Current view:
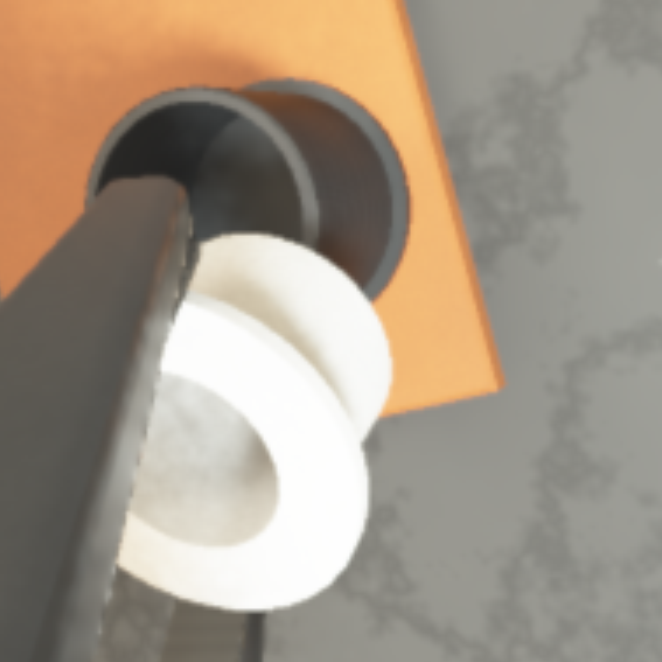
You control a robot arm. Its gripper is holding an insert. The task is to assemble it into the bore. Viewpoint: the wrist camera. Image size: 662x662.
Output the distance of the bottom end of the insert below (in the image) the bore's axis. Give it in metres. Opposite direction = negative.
0.016
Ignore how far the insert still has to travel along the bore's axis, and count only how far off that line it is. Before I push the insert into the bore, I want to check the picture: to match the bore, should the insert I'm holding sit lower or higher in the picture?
higher
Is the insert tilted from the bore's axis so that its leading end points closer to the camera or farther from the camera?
Closer
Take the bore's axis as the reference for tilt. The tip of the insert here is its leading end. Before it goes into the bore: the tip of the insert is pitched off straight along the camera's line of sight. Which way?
Toward the lens
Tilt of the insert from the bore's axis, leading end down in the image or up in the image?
Up
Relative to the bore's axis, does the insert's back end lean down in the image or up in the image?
Down
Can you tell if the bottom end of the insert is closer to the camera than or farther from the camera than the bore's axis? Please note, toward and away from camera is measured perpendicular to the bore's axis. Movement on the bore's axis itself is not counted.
Closer
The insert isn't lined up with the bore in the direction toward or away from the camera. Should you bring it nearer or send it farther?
Farther
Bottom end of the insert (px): (273, 346)
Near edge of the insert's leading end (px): (382, 329)
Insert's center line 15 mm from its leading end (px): (211, 423)
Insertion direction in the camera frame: [0.35, -0.15, 0.93]
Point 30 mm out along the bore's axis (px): (38, 242)
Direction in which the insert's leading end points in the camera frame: [0.34, -0.50, 0.79]
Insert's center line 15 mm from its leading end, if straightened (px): (208, 371)
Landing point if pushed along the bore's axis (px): (296, 337)
